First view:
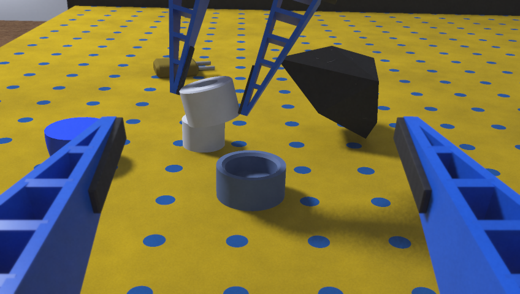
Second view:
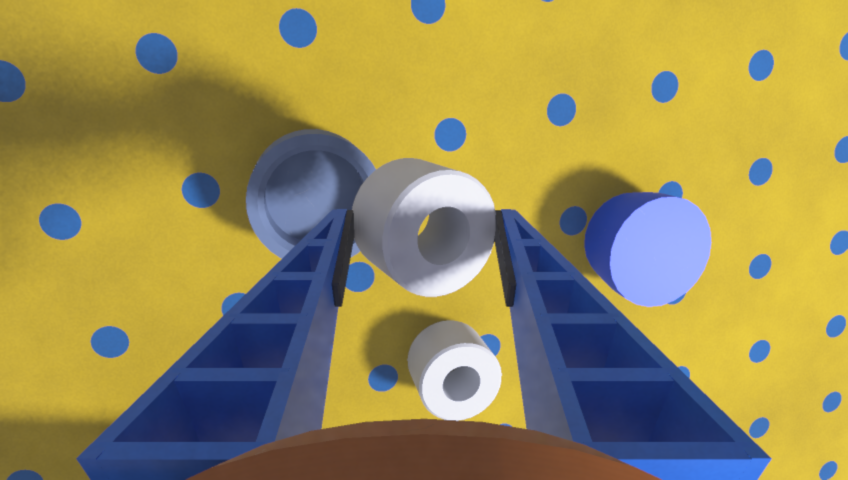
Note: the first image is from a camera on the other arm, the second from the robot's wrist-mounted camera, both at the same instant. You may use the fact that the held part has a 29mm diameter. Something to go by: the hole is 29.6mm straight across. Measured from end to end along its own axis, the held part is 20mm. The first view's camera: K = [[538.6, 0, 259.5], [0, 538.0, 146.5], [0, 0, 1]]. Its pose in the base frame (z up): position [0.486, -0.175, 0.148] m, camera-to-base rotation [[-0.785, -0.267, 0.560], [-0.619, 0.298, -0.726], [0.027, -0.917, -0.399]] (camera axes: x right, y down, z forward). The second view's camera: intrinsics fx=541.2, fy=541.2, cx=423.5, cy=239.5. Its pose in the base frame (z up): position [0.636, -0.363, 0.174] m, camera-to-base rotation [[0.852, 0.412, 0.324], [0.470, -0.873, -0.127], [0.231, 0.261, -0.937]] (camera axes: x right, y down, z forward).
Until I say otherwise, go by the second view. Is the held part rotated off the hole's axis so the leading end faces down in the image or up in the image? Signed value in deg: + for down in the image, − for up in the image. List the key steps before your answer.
Leading end at [405, 215]
10 mm back along its center line: [424, 225]
If it were straight, that would be at [414, 225]
The difference has a component of 1.3 px down in the image
At about 4.15 px/mm, that's 1.3 / 4.15 = 0.3 mm
Its back end leans asin(0.3 / 10) = 2° that way, so its leading end points up in the image
Final answer: -2

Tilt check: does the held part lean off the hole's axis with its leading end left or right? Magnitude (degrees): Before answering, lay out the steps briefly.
Leading end at [405, 215]
10 mm back along its center line: [424, 225]
If it were straight, that would be at [414, 225]
The difference has a component of 10.3 px right
At about 4.17 px/mm, that's 10.3 / 4.17 = 2.5 mm
Its back end leans asin(2.5 / 10) = 14° that way, so its leading end points left
Final answer: left, 14 deg

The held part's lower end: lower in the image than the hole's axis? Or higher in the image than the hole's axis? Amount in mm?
higher, 0.9 mm

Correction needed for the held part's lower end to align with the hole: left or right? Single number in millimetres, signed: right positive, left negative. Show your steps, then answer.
Leading end at [405, 215], hole at [317, 202]
Gap along the axis ≈ 26.0 mm
Pushed straight in, it lands at [388, 196]
Its miss has a component of 71.1 px right
Scale that way ≈ 3.44 px/mm
Offset = 71.1 / 3.44 = 20.7 mm
Final answer: -20.7

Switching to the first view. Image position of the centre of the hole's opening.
[251, 164]

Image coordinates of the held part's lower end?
[214, 118]

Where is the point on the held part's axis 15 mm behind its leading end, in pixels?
[207, 91]

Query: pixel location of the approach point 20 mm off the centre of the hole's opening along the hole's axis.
[251, 131]

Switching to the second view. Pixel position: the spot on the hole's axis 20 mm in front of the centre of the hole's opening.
[320, 218]

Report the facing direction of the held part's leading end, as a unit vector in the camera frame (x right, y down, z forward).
[-0.46, -0.27, 0.84]

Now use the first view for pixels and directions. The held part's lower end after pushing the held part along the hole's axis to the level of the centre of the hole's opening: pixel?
[214, 161]
